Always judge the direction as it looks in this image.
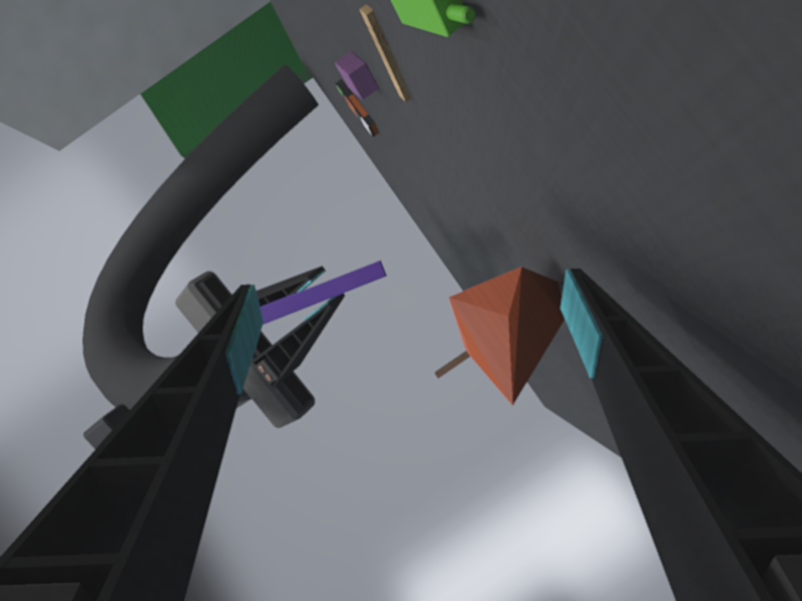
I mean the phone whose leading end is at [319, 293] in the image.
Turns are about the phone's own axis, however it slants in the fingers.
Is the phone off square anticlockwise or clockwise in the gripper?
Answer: clockwise
